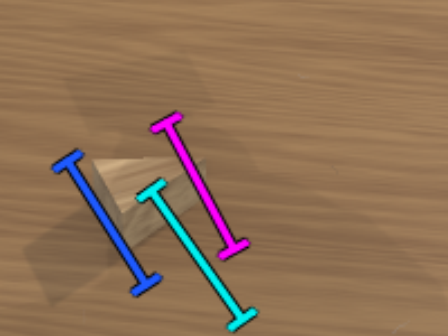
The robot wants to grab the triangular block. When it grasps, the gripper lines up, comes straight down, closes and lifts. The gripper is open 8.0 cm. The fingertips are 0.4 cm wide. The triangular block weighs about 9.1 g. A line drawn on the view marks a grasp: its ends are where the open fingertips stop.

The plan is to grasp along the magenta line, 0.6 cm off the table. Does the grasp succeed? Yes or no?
Yes
